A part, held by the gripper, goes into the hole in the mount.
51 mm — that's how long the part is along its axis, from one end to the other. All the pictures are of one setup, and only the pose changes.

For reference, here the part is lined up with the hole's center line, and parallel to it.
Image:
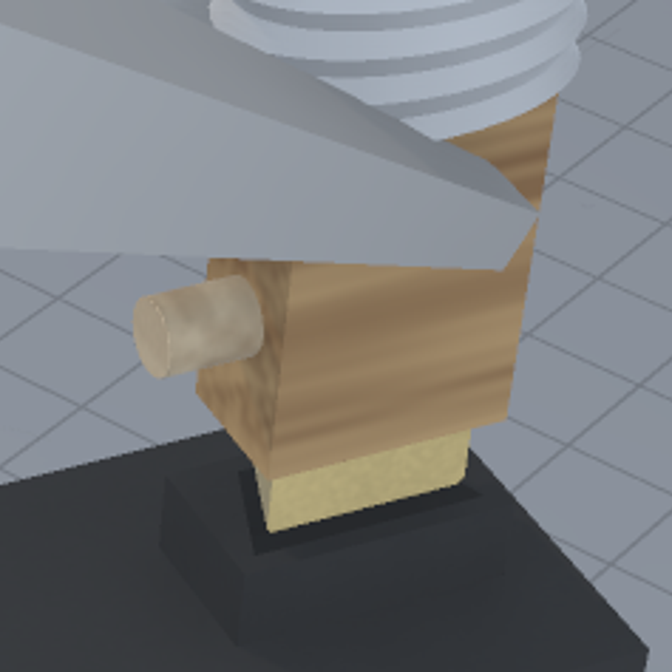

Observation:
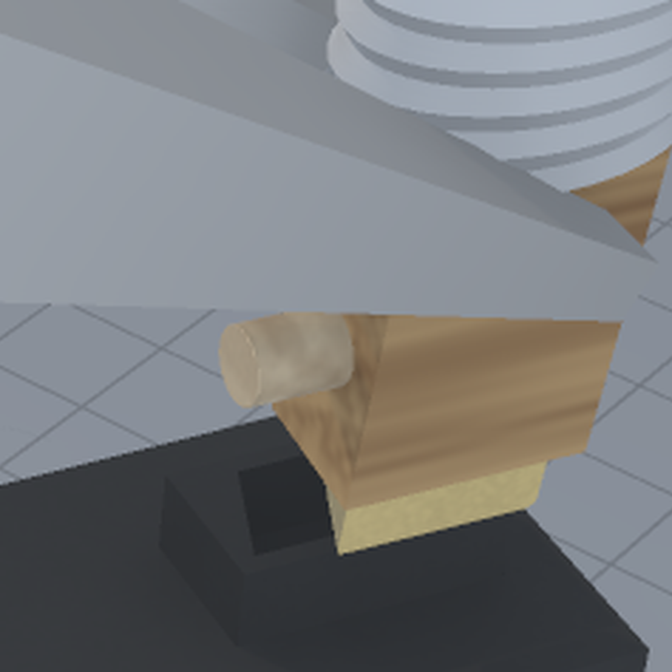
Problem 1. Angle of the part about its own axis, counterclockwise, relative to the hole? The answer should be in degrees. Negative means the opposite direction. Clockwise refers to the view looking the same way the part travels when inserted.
0
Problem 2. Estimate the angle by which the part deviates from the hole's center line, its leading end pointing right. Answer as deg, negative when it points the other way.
-4
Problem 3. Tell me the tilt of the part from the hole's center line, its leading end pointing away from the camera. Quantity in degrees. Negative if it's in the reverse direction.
+5

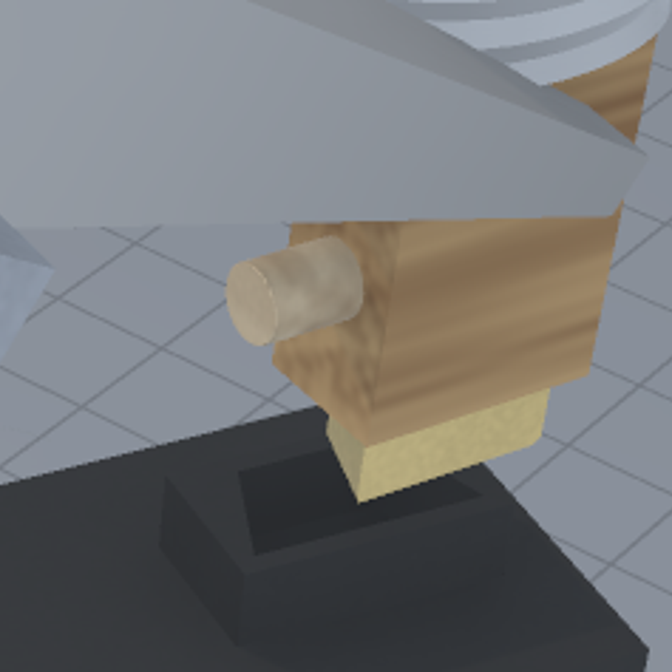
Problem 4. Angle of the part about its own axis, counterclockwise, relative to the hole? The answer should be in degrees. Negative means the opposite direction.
+7
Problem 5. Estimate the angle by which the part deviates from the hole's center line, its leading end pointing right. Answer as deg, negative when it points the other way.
-1
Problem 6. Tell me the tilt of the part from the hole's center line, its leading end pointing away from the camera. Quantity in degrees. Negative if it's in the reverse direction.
-2

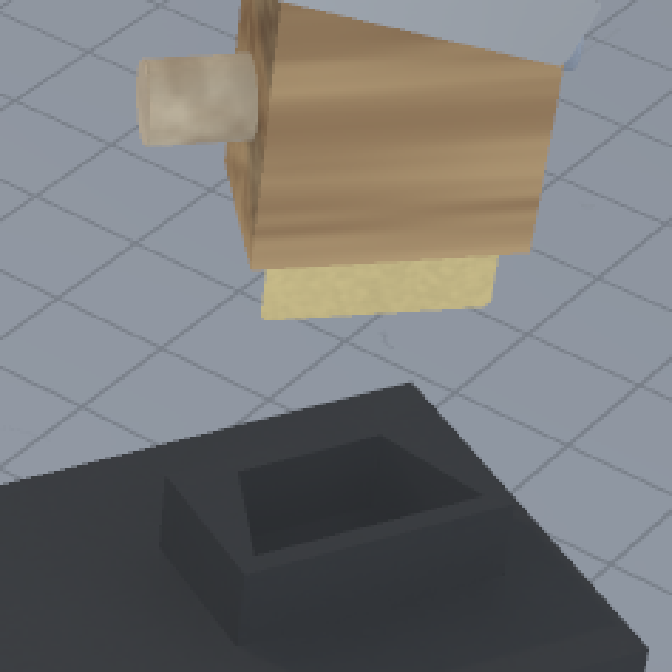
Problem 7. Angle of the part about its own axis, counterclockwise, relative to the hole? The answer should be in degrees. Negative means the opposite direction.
-17
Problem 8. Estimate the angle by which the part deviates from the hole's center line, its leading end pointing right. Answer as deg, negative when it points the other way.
-1
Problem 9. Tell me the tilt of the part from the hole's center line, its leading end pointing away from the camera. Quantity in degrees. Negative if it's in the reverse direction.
+7

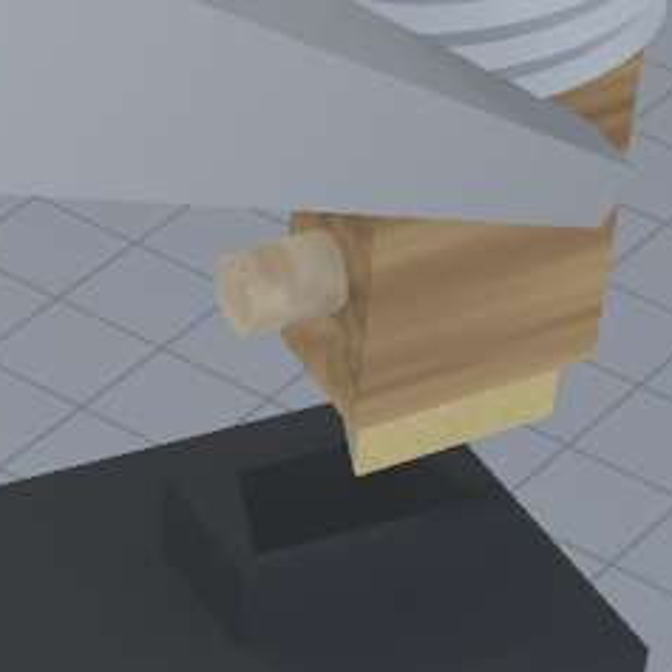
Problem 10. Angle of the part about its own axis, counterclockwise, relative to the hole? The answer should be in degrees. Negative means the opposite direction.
0
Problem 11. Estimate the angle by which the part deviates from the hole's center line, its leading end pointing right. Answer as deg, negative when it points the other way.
+1
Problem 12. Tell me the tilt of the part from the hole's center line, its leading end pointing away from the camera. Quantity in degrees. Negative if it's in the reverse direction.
+6

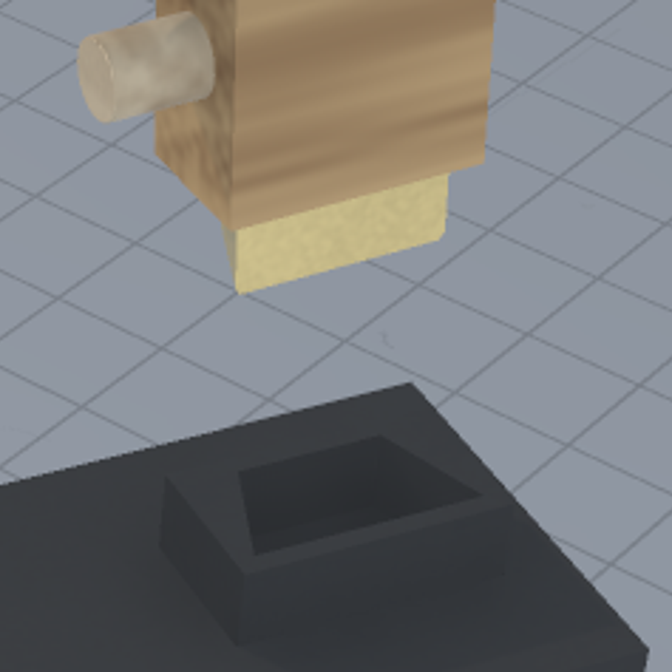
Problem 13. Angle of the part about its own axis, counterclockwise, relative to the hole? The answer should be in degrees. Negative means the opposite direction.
0
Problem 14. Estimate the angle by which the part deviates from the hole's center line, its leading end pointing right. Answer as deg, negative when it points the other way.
+4
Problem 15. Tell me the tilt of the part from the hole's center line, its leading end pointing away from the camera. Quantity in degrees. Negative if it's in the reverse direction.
-2

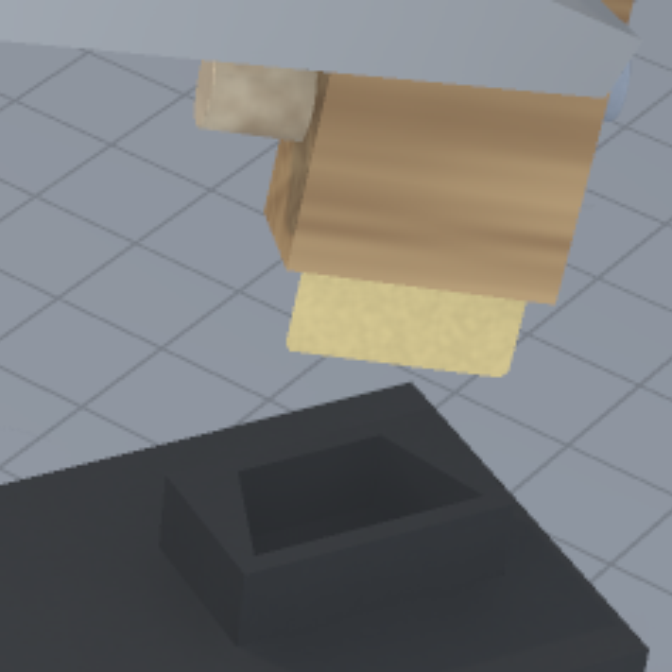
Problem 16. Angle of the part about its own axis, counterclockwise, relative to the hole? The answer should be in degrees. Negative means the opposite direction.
-21
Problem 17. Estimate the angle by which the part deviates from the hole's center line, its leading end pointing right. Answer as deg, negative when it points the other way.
-6
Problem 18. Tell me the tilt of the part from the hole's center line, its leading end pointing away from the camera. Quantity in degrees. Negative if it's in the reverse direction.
-15

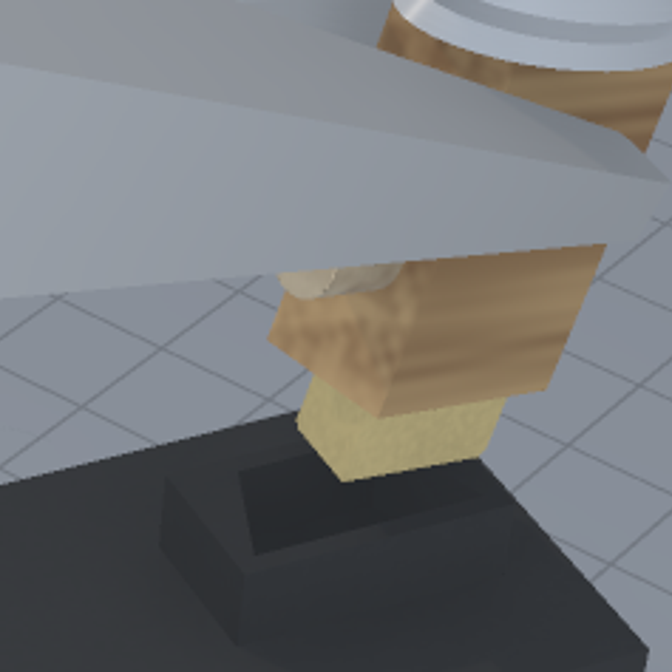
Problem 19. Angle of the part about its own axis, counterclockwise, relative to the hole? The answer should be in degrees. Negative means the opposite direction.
+16
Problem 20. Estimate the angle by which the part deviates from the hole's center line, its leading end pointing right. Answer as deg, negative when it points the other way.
-13
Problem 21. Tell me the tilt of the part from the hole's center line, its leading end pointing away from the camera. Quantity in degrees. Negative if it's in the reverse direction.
-12
